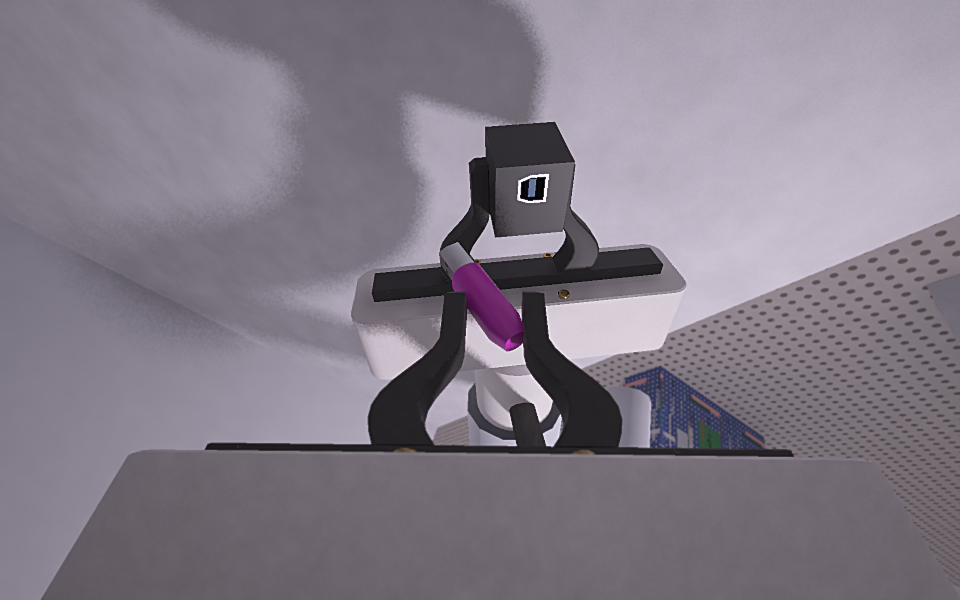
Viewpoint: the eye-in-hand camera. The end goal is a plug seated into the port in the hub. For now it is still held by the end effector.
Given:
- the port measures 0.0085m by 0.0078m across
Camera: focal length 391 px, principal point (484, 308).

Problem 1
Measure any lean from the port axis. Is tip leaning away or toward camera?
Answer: toward

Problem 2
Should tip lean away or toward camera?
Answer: away

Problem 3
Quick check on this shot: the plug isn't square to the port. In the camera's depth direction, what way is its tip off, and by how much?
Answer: Toward the camera, 6°

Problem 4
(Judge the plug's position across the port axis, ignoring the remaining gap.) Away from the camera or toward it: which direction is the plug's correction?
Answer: Toward the camera.

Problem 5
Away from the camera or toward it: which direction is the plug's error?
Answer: Away from the camera.

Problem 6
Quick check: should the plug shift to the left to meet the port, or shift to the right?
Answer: It should shift to the right.

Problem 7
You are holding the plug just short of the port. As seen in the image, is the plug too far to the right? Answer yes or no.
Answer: No

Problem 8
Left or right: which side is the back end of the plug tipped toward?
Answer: Right

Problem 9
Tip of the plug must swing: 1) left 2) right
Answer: 2

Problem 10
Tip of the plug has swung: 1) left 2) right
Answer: 1
